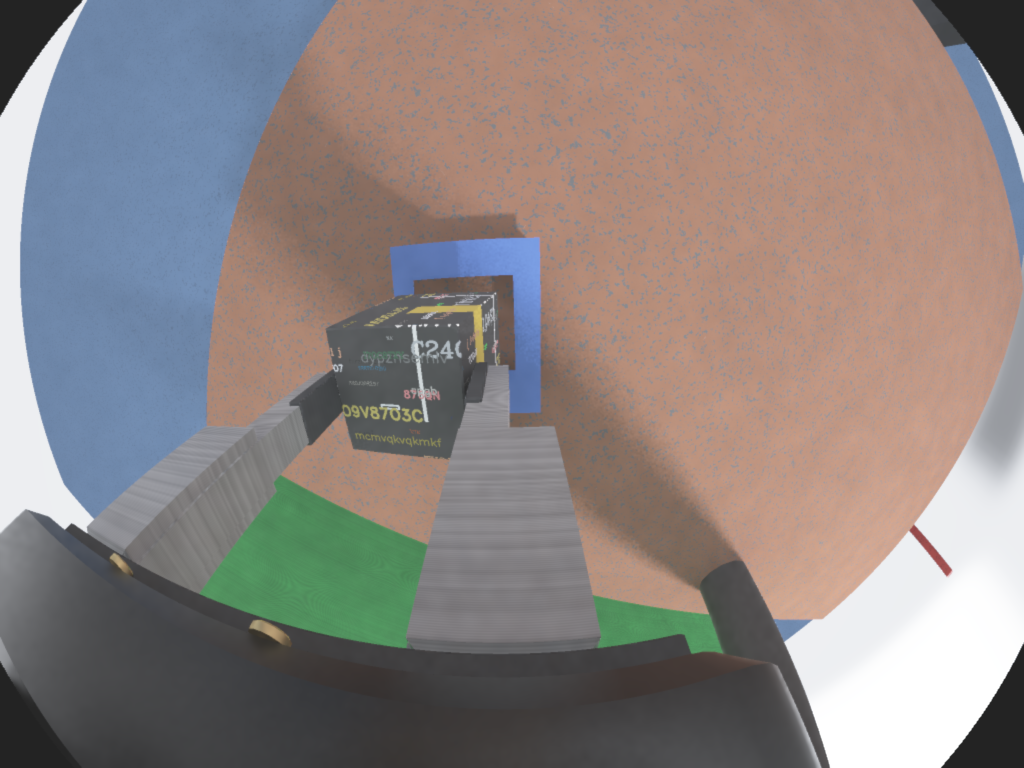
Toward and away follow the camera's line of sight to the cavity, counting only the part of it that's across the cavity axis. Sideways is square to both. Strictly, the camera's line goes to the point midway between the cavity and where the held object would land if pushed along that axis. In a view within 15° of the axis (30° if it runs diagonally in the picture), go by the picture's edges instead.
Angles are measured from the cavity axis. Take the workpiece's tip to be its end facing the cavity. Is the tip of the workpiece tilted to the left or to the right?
The tip is tilted to the right.
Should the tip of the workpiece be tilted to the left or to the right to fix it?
The tip should be tilted to the left.
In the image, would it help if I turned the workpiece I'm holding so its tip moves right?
No
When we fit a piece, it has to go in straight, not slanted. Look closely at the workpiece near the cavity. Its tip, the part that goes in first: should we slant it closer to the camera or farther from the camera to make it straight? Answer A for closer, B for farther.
B
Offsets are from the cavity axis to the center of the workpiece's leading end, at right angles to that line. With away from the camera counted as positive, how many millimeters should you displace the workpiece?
-3.0 mm
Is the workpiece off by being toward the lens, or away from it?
Away from the lens, 3.0 mm.
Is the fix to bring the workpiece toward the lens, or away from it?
Toward the lens, 3.0 mm.
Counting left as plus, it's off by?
3.0 mm
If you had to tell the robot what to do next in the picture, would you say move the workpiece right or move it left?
I'd say move it right.
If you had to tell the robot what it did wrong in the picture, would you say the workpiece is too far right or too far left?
I'd say it's too far left.
